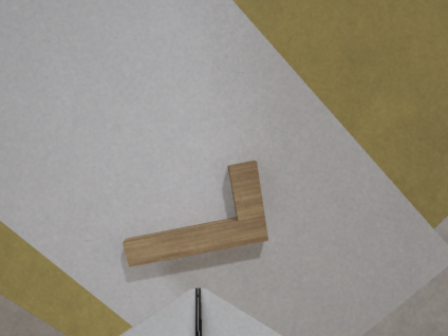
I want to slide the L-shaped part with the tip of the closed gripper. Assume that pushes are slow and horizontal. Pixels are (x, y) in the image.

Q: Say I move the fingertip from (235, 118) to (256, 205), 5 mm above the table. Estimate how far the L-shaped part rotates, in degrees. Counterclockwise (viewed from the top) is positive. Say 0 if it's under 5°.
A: -24
